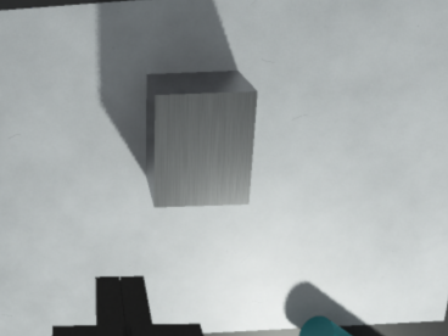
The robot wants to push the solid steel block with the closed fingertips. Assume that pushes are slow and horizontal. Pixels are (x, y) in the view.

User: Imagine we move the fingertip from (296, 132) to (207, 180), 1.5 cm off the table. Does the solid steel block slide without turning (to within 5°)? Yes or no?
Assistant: No

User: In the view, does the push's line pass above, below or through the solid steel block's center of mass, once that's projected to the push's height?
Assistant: Below it

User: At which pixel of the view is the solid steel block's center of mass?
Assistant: (196, 138)

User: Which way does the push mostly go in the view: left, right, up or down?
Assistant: left
